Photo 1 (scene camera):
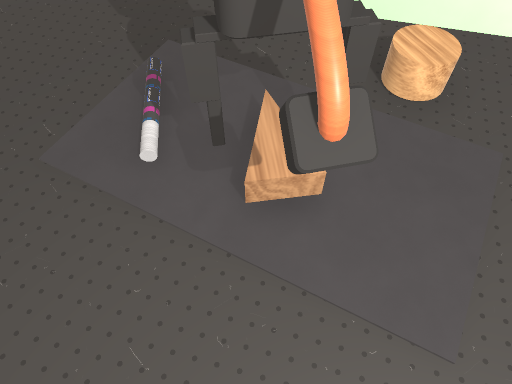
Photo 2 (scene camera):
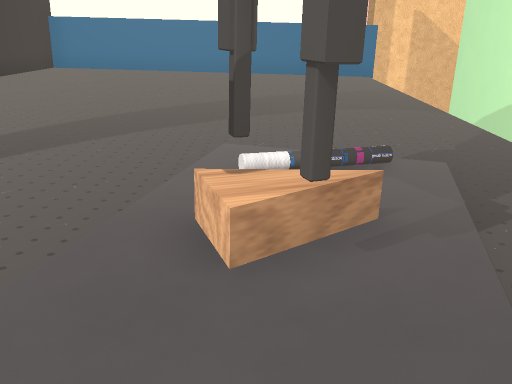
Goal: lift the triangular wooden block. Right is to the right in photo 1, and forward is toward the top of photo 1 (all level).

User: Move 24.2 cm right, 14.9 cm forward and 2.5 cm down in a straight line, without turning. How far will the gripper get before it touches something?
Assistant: About 15.5 cm
